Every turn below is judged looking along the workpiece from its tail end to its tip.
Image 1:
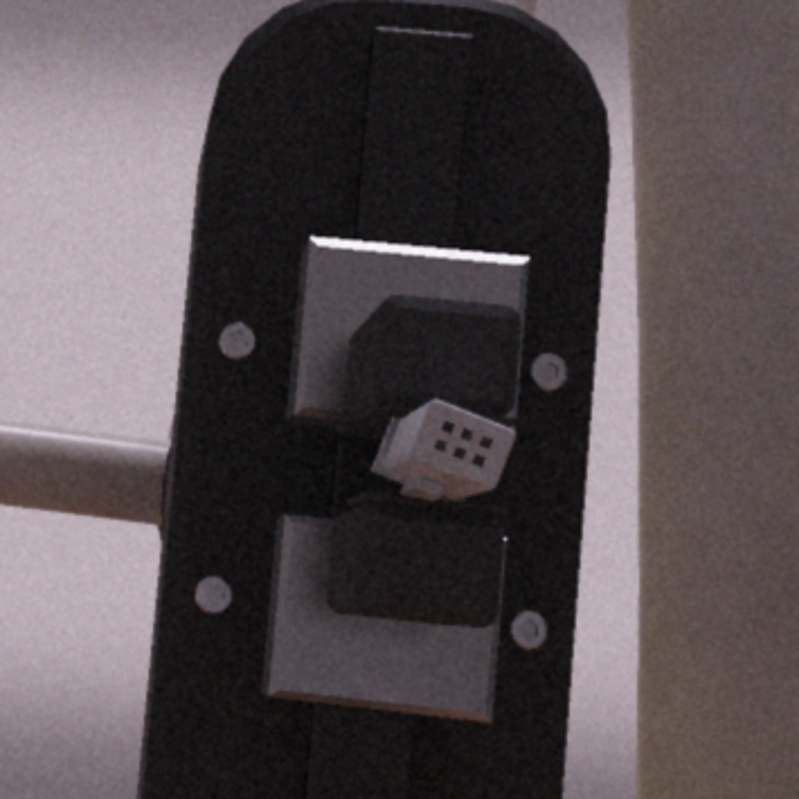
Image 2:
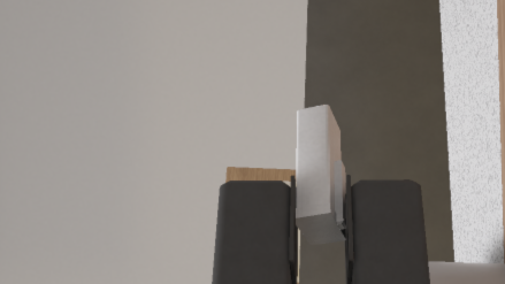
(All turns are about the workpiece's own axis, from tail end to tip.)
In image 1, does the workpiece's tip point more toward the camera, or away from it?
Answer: Toward
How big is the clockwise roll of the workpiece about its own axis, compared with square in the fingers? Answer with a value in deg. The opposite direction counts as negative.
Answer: -17
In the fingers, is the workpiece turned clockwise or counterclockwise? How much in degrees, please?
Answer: Counterclockwise, 17°
